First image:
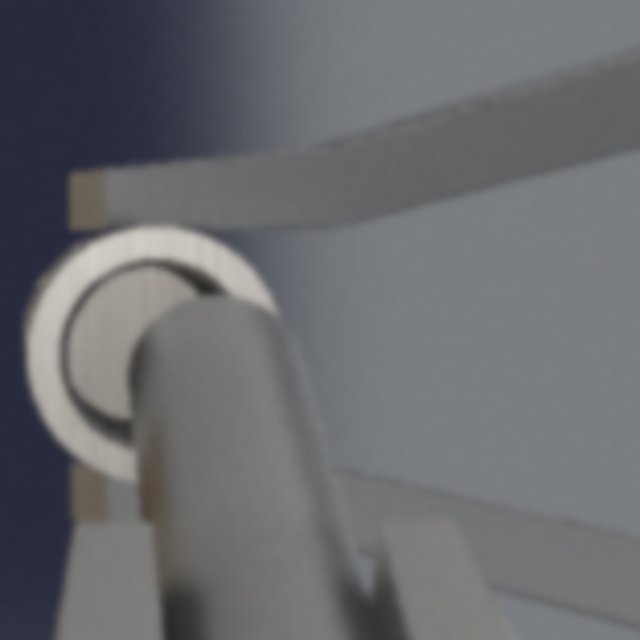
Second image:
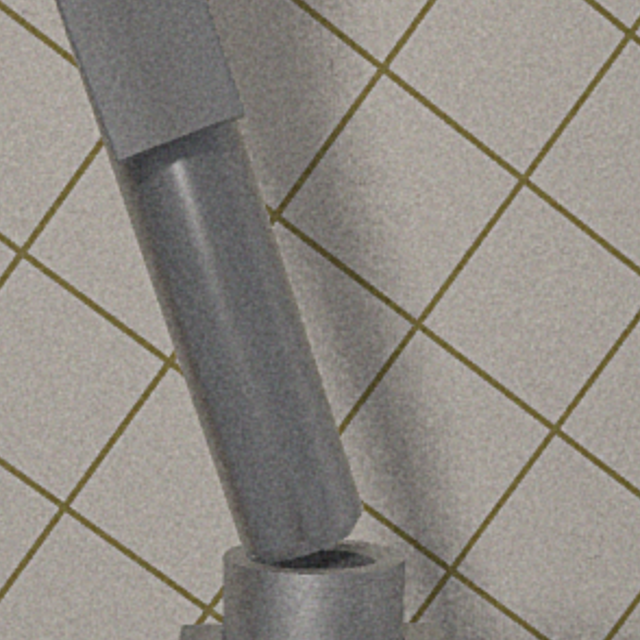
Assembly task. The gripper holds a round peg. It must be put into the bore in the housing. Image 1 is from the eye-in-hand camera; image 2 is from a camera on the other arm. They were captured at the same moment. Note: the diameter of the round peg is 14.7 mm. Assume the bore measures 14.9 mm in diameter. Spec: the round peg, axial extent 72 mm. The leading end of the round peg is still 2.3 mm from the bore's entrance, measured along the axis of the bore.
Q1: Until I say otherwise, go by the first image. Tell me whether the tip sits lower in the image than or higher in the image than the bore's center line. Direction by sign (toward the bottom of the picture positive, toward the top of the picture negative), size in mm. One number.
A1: 1.1
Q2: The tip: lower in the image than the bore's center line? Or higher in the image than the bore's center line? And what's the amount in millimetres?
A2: Lower, 1.1 mm
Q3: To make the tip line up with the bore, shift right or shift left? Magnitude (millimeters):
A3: Left, 4.7 mm
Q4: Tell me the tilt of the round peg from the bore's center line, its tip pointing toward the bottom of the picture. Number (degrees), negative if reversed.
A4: -19
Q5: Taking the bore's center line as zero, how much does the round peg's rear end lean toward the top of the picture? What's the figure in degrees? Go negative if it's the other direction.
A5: -19
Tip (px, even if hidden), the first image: (214, 369)
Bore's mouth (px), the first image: (156, 355)
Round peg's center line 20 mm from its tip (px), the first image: (232, 465)
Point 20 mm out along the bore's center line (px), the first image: (171, 366)
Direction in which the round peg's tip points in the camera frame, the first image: [-0.04, -0.36, 0.93]
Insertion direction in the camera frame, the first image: [-0.05, -0.04, 1.00]
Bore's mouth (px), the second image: (314, 555)
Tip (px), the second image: (308, 544)
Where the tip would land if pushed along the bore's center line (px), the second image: (308, 563)
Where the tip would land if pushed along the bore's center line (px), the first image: (212, 368)
